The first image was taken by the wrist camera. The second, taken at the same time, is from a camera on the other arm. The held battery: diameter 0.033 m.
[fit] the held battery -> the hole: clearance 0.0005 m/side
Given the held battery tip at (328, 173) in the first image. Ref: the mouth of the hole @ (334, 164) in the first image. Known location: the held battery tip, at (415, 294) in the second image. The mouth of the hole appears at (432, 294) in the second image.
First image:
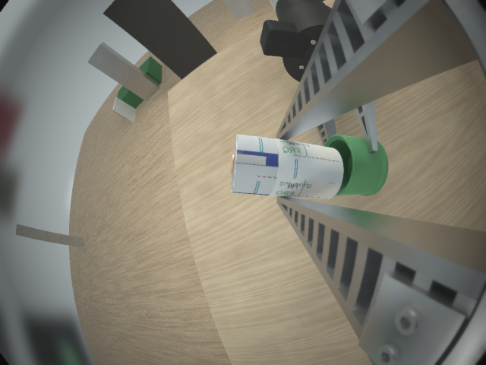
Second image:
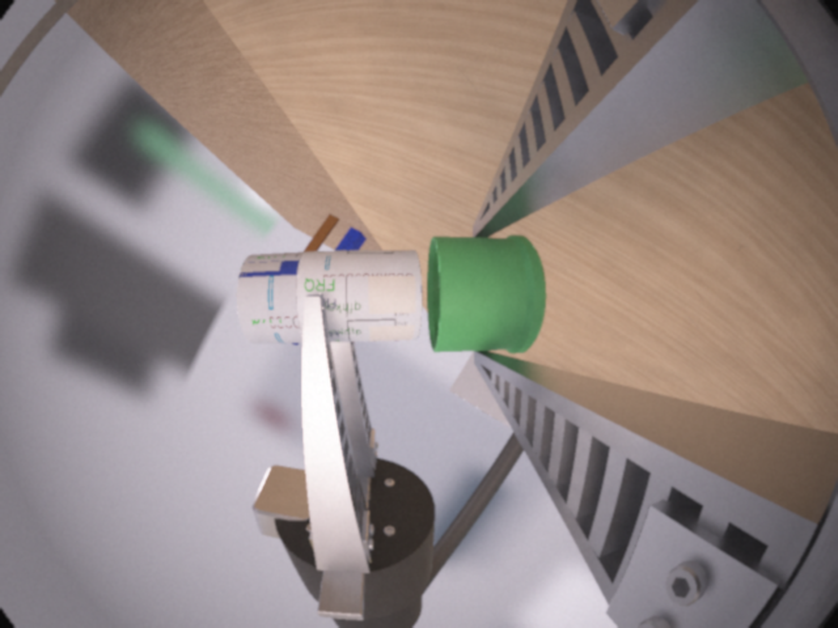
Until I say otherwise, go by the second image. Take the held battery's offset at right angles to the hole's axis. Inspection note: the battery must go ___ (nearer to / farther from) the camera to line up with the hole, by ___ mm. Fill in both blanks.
Nearer to, 6 mm
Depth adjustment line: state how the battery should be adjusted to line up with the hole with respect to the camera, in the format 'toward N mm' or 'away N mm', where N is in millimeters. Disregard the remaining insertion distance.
toward 6 mm
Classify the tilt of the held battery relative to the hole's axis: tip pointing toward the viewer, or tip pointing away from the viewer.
away
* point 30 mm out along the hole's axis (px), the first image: (293, 163)
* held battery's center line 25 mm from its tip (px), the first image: (294, 169)
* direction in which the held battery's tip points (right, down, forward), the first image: [0.99, 0.08, 0.11]
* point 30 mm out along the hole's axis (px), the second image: (346, 295)
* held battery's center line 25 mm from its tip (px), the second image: (346, 296)
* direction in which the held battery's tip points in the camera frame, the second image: [0.99, -0.02, 0.15]
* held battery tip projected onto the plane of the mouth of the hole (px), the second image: (430, 294)
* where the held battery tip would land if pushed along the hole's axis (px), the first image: (335, 173)
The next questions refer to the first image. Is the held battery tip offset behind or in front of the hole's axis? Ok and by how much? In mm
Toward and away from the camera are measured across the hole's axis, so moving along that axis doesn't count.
2 mm in front
